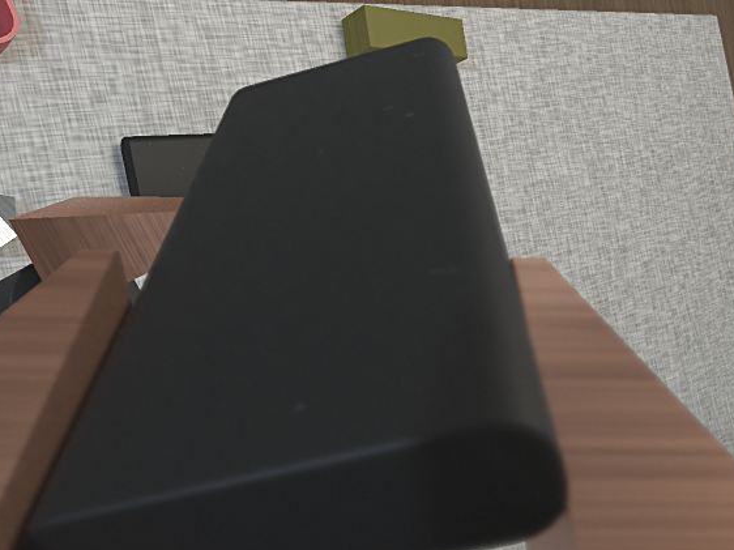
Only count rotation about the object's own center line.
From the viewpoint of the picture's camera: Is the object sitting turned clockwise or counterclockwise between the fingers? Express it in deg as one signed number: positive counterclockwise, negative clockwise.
17
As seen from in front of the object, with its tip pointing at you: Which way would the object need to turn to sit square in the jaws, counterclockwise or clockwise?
Counterclockwise
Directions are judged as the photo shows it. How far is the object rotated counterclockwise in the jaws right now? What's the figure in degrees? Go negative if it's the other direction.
17
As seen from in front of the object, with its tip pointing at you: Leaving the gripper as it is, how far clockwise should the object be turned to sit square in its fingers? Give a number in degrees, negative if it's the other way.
-17
